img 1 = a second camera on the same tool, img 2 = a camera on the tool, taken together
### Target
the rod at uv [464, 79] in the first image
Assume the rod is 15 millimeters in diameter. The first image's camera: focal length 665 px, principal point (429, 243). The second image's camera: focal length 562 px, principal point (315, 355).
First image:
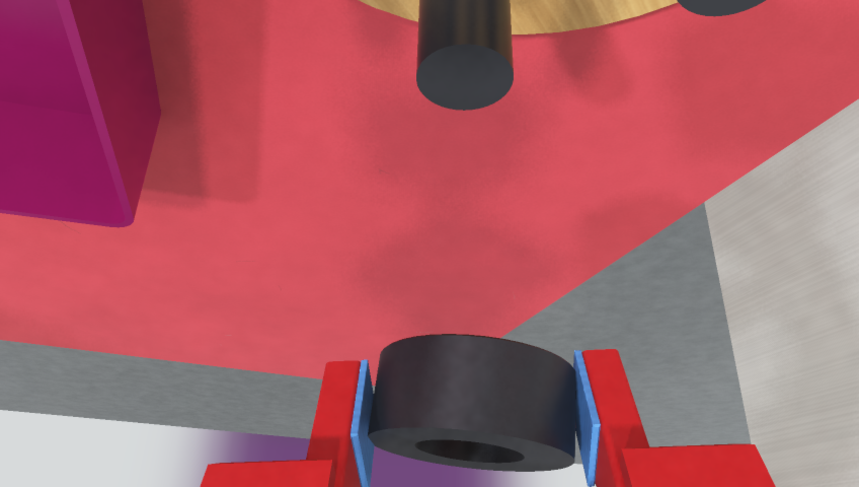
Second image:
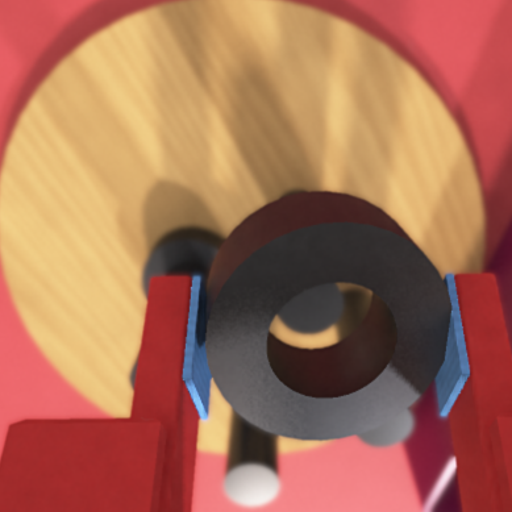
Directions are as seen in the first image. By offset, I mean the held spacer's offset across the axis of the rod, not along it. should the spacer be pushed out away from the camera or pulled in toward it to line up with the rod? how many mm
pulled in toward the camera, 20.7 mm
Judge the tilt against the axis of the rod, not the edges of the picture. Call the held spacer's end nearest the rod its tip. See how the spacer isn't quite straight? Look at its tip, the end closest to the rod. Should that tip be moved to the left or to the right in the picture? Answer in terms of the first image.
Left
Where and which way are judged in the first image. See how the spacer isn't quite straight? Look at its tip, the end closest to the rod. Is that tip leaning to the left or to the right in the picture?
Right
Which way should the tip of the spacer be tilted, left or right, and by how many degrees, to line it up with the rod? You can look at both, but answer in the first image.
Left, 5 degrees
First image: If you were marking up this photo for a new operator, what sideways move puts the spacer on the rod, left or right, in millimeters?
Left, 1.5 mm
